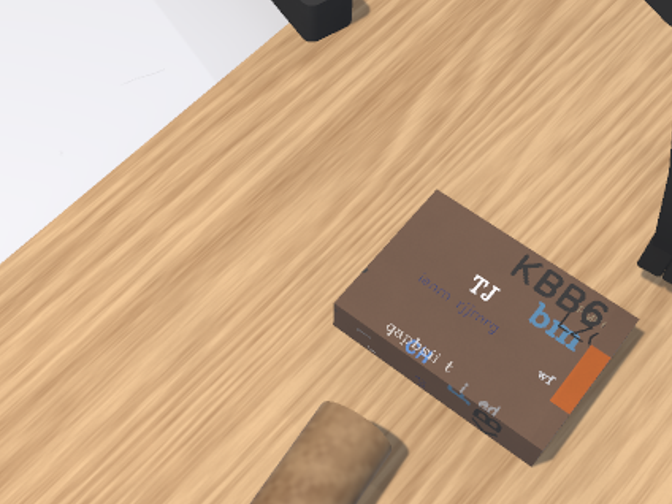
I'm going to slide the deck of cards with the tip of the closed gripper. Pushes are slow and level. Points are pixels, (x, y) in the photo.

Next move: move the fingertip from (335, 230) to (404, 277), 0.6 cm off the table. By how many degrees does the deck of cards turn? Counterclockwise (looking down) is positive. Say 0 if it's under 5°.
0
